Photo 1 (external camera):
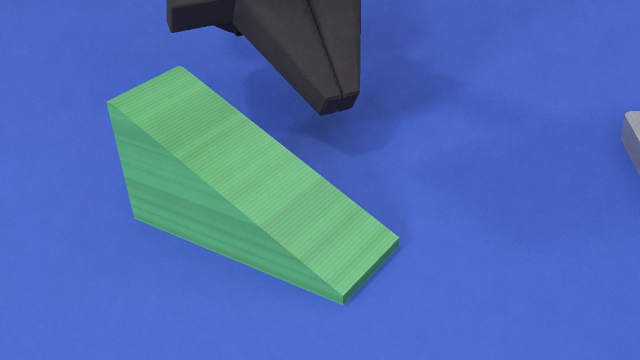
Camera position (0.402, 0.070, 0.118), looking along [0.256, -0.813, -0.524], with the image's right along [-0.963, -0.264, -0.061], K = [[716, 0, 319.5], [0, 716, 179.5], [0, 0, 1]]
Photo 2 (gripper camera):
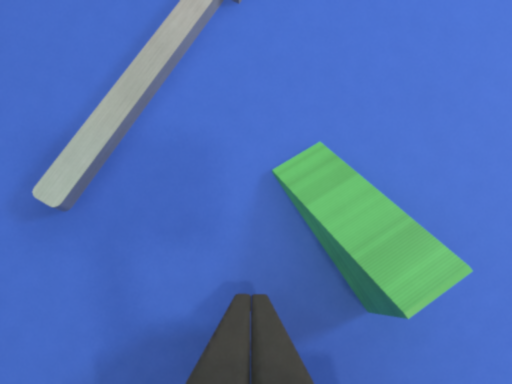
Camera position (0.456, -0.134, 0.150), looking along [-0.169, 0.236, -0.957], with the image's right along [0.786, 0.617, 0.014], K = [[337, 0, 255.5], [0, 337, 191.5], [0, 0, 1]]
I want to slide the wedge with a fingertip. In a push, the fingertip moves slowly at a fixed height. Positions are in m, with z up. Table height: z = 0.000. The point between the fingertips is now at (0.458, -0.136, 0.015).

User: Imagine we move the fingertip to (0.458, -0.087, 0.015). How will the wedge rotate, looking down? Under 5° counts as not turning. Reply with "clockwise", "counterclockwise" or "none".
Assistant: clockwise

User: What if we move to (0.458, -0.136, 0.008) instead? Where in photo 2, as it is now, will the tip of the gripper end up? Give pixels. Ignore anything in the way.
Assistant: (251, 302)
